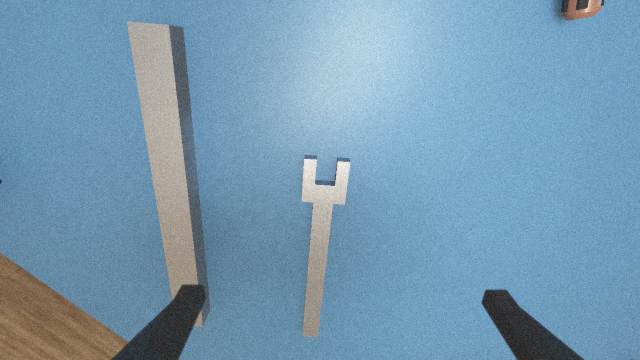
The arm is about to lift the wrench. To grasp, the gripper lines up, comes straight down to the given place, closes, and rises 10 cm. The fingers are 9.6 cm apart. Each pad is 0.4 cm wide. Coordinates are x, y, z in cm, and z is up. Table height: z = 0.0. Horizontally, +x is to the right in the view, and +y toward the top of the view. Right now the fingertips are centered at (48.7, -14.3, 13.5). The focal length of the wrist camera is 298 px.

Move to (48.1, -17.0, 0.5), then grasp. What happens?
It's held firmly, and lifts cleanly.
